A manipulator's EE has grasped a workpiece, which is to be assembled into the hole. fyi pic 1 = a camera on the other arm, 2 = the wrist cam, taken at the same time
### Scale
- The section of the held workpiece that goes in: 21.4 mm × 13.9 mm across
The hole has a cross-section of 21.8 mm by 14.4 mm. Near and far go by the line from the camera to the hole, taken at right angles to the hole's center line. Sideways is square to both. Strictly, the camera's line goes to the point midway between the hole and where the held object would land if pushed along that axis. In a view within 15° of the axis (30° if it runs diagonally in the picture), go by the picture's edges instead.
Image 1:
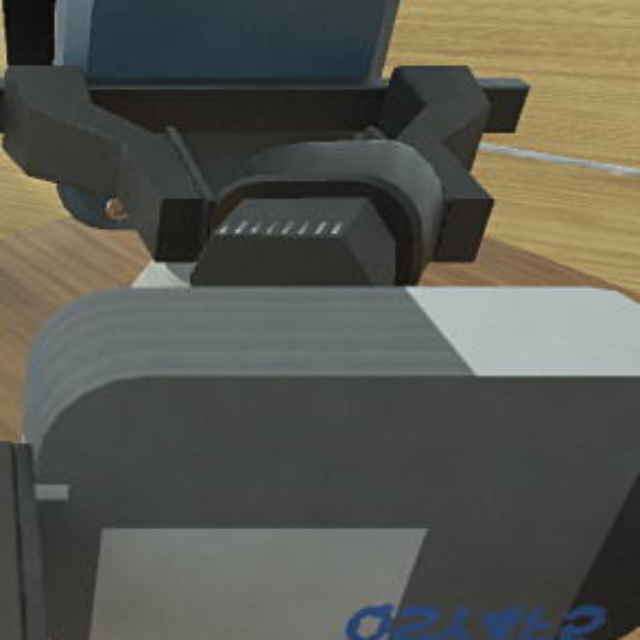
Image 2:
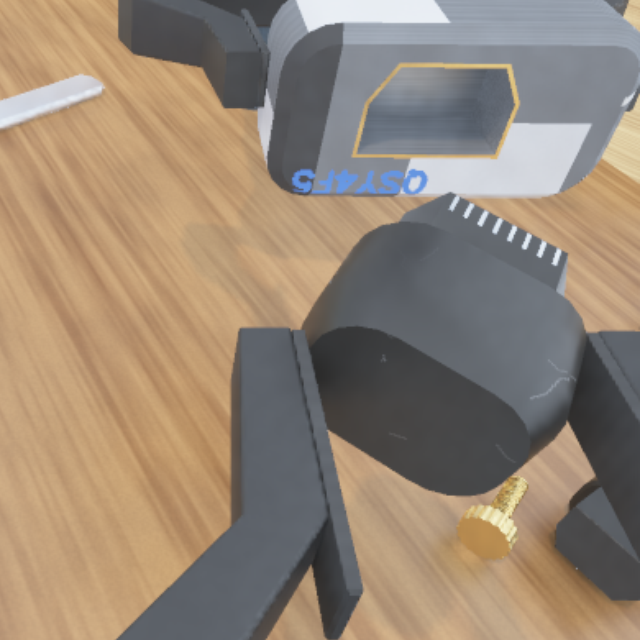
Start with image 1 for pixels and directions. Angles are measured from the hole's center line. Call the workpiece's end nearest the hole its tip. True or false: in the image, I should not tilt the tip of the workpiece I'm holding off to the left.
True

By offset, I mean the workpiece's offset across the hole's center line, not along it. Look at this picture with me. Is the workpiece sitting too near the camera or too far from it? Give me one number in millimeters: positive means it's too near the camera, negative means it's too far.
-4.9 mm
